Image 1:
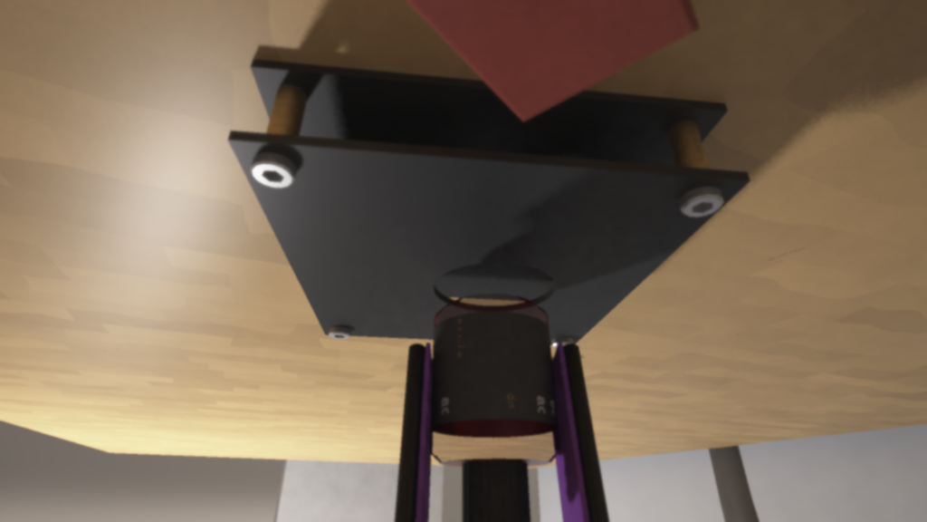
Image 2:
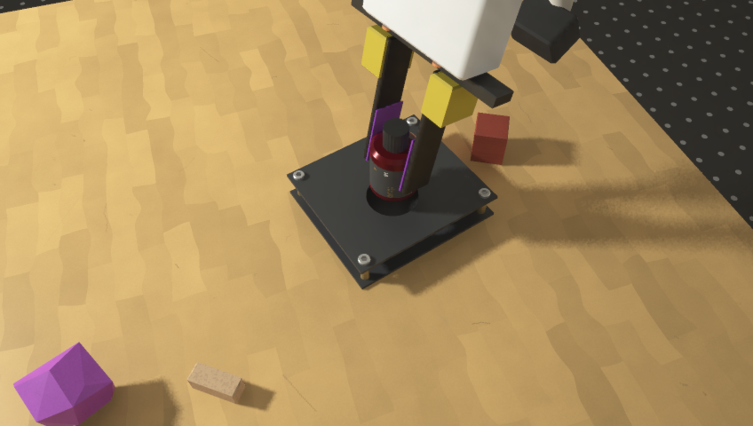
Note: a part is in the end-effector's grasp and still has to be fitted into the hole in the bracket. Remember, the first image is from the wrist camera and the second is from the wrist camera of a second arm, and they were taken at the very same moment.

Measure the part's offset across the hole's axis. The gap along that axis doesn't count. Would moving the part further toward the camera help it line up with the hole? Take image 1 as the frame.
No
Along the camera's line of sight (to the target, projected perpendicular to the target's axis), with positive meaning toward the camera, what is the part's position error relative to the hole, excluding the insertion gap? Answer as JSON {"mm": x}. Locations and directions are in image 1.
{"mm": 1.7}
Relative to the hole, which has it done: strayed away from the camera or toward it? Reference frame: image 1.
toward
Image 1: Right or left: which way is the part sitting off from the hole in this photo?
left
